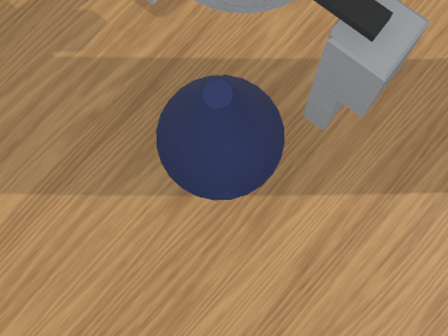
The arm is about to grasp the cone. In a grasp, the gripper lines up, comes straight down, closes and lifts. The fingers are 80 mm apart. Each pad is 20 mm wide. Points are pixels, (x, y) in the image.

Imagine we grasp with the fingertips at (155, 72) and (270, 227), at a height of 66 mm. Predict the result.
It slips out as the fingers close.
